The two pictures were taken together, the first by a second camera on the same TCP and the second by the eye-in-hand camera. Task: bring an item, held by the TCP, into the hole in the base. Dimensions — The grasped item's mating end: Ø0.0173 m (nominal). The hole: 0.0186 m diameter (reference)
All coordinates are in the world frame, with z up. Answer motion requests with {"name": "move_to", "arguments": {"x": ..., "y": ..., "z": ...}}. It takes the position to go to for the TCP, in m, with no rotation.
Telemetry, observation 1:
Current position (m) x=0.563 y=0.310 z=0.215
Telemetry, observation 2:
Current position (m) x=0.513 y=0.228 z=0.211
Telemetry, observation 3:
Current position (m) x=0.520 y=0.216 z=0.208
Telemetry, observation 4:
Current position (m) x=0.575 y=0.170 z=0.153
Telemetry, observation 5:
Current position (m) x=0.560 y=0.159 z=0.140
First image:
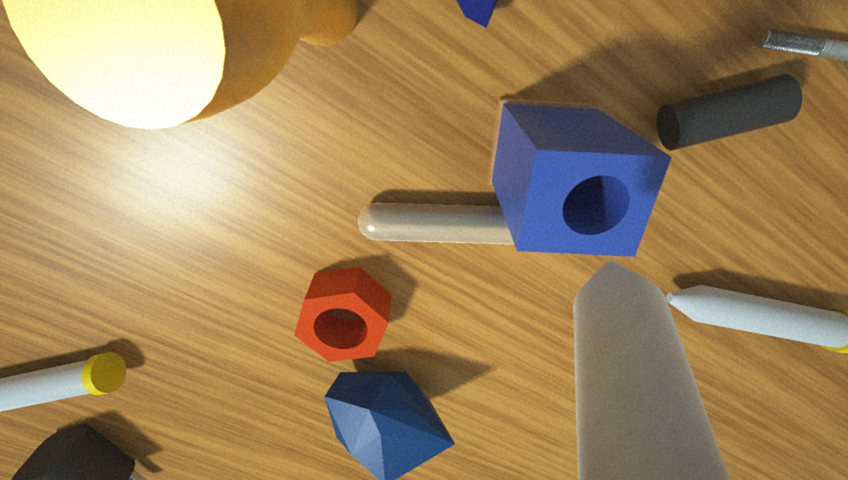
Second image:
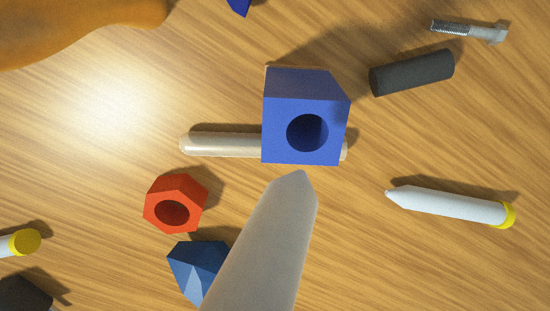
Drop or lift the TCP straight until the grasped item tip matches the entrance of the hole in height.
{"name": "move_to", "arguments": {"x": 0.560, "y": 0.159, "z": 0.114}}
